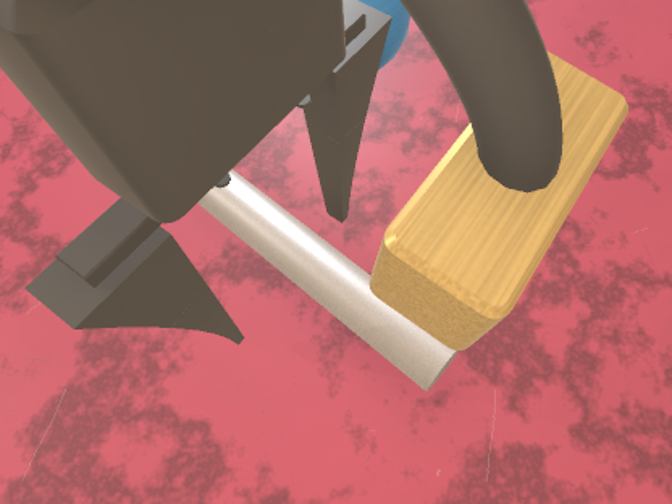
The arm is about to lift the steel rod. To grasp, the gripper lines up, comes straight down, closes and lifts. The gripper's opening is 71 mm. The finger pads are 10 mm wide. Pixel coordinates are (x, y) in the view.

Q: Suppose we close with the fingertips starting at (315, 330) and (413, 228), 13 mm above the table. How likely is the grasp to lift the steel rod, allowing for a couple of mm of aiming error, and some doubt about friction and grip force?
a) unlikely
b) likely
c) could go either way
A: c
